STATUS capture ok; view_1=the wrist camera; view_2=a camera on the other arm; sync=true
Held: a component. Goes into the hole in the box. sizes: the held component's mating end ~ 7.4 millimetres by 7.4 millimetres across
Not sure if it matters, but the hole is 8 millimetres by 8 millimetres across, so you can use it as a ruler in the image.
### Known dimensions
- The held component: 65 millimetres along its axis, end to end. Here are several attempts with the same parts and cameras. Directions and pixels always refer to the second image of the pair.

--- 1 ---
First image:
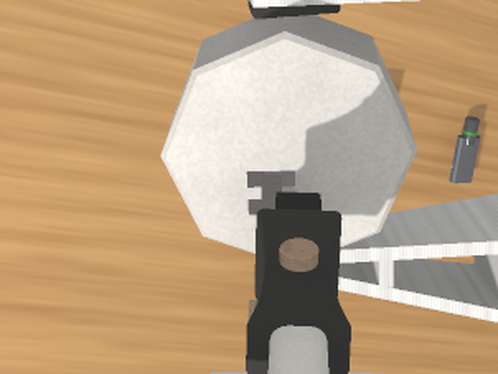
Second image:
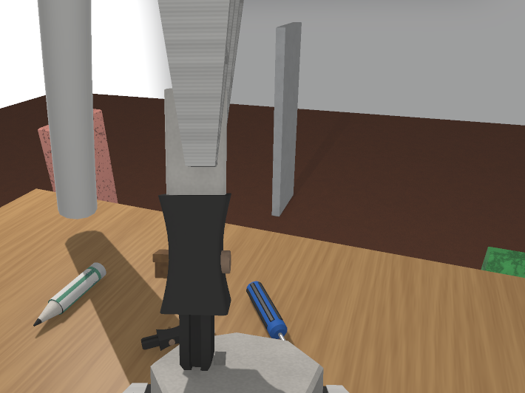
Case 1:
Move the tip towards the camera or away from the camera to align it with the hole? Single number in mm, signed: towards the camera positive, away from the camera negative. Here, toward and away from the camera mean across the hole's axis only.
-4.0
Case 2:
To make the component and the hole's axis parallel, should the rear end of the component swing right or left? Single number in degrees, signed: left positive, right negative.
0
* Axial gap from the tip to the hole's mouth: 0.1 mm

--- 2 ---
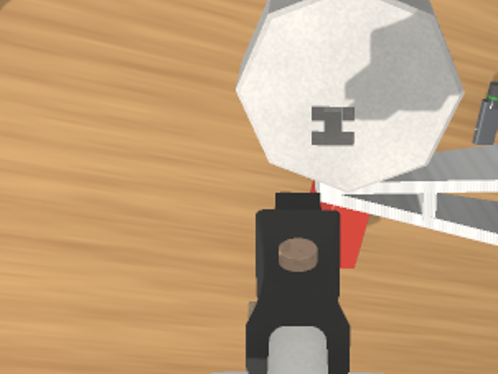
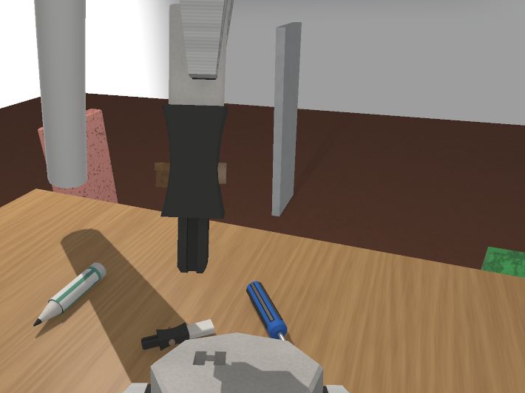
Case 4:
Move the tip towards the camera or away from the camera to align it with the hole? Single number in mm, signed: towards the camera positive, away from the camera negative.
6.4
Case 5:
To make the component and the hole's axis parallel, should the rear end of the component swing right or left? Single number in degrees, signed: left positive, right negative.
2
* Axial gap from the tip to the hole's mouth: 21.3 mm

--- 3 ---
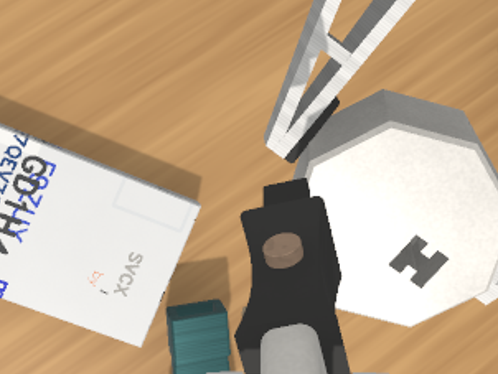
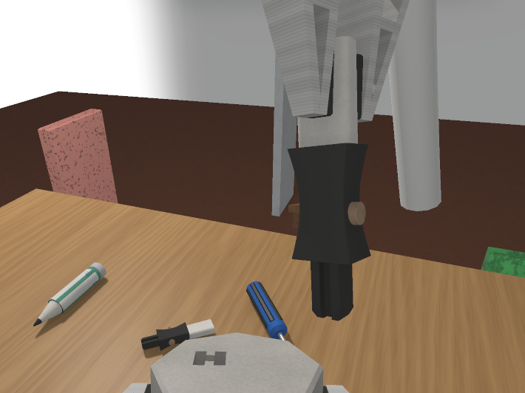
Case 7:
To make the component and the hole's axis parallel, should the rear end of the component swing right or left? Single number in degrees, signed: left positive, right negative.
-3
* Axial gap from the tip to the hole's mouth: 11.5 mm

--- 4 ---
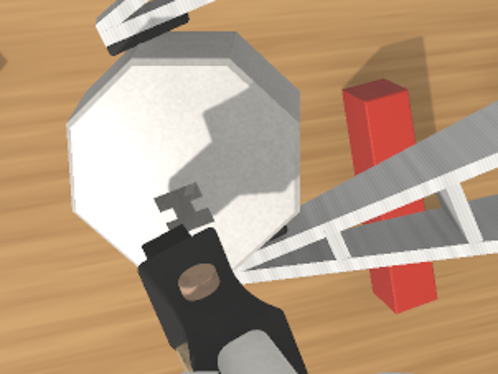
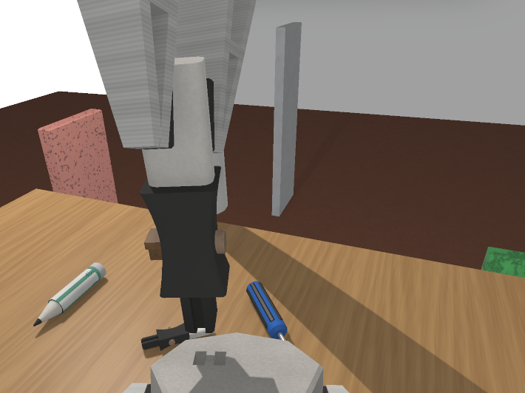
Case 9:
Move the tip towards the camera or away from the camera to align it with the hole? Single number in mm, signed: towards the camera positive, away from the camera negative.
3.2
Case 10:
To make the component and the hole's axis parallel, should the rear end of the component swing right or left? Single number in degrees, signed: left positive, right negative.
-6
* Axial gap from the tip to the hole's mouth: 7.5 mm

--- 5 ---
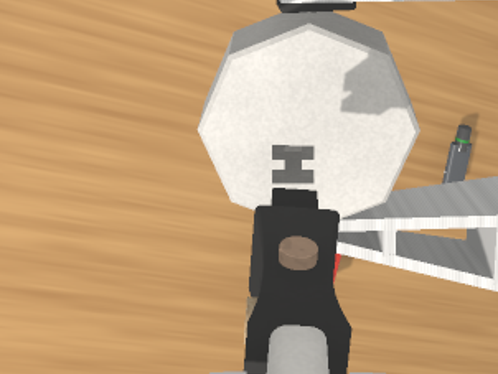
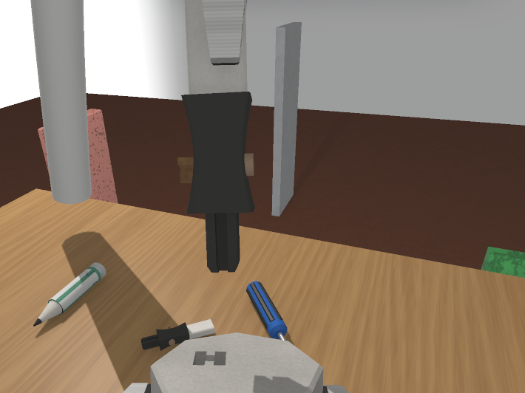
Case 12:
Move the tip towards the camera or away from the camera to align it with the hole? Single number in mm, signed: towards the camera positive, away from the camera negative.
-0.3
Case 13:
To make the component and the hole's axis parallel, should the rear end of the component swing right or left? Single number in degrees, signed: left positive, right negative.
-2
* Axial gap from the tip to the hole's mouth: 23.0 mm

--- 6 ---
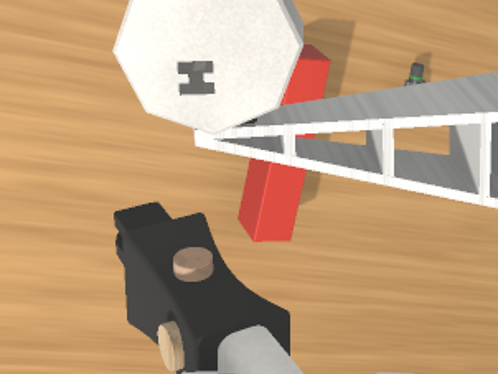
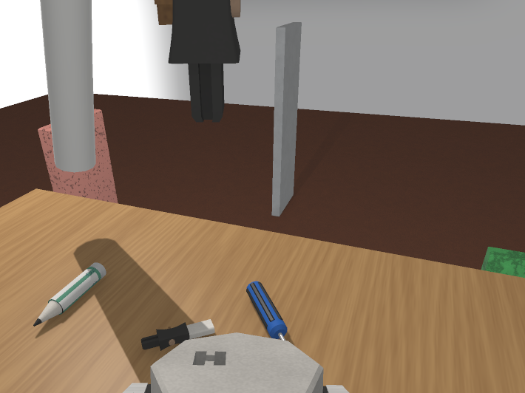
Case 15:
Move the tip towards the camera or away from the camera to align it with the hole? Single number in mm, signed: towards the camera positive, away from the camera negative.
3.8
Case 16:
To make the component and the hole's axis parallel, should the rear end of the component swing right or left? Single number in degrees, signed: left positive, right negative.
-2
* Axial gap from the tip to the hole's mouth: 60.6 mm
